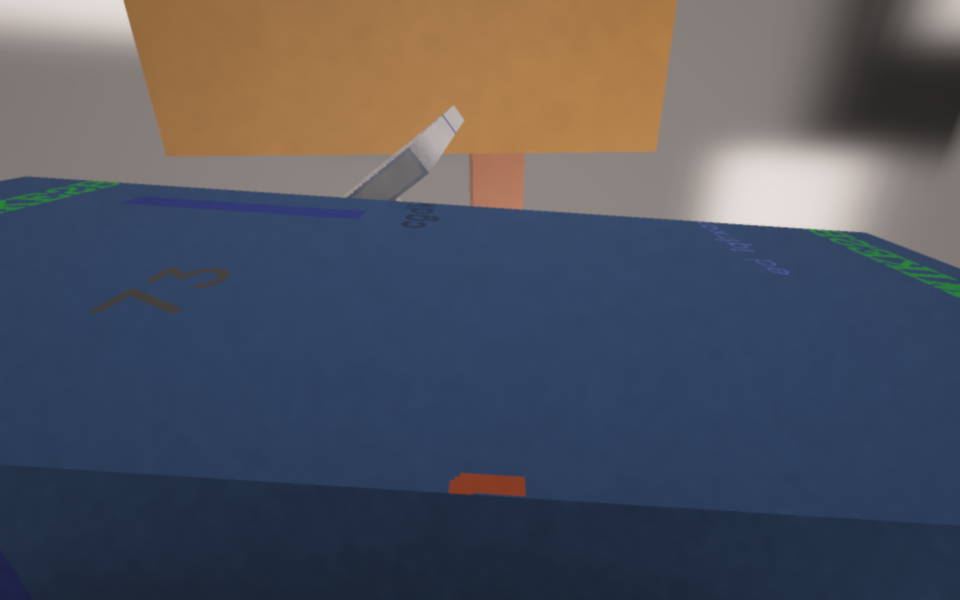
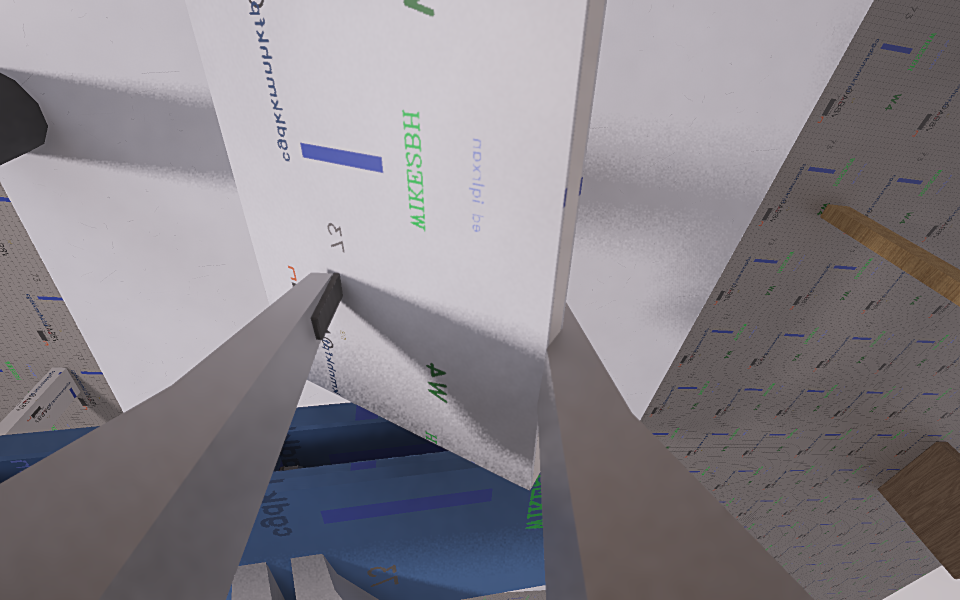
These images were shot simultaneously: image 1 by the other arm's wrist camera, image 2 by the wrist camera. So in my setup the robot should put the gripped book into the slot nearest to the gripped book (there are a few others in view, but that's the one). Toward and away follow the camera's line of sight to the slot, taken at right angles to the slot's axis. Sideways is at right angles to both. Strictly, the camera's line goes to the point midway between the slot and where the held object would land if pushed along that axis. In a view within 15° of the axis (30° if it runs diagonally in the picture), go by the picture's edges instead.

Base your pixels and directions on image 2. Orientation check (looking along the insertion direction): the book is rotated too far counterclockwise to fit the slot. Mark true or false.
False
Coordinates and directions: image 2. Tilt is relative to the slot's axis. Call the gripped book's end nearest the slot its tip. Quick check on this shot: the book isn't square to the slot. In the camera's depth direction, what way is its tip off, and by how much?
Toward the camera, 4°
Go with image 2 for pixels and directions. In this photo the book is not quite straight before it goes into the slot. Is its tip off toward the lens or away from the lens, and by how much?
Toward the lens, 4°
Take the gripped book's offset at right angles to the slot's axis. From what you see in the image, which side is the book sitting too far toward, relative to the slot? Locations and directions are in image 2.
The left
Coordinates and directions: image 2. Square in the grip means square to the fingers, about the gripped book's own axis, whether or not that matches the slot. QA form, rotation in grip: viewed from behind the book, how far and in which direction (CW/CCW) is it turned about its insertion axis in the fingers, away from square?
28° CW
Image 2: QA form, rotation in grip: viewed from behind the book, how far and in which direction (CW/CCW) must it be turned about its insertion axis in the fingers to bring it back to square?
28° CCW
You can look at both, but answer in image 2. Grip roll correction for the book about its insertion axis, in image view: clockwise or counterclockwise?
counterclockwise
